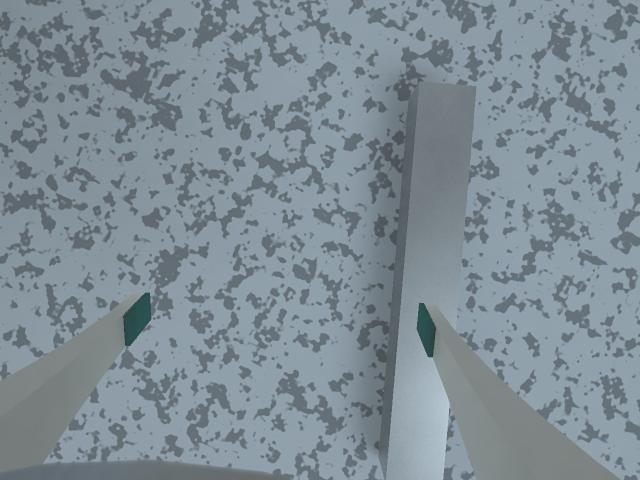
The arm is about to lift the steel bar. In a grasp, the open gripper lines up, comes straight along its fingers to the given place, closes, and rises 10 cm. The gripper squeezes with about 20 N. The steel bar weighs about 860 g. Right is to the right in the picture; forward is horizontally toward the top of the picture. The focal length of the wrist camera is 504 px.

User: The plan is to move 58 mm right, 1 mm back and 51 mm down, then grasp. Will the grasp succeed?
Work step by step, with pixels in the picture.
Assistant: Open fingertips: (335, 290) and (536, 297)
Their height above the table: 35 mm
Way in: clear.
Between the pads: nothing. They close 7 mm short of it.
Answer: No
